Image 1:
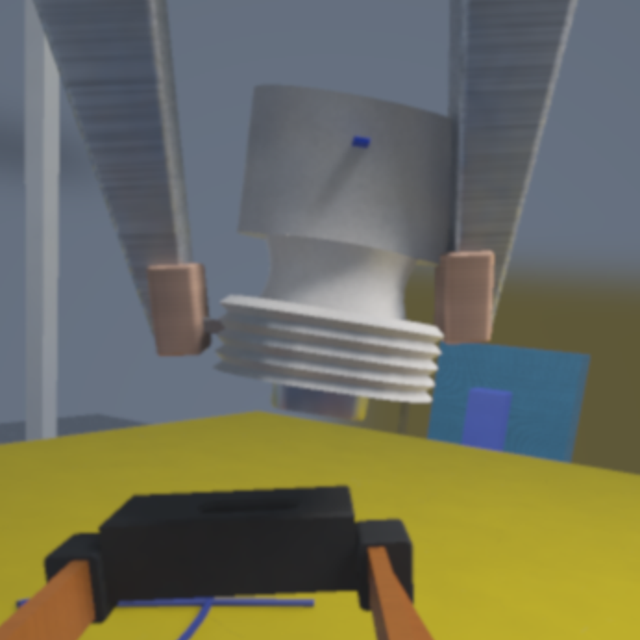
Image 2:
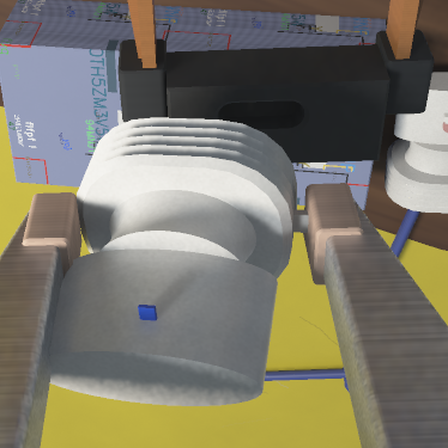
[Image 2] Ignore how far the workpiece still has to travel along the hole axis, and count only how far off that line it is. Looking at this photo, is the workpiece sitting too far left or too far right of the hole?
It's sitting too far left.

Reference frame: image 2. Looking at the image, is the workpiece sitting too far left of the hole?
Yes

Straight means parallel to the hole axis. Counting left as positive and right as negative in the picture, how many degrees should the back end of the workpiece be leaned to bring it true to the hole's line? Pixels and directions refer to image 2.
-11°

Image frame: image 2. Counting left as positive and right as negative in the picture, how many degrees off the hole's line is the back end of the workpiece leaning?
11°

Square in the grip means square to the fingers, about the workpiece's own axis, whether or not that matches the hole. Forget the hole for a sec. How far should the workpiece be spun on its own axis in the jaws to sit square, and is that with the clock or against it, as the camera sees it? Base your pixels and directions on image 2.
3 degrees with the clock

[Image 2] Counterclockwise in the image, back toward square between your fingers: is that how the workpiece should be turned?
No

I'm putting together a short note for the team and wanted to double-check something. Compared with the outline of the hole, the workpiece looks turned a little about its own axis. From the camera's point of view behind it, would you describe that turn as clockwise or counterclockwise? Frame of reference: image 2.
Counterclockwise
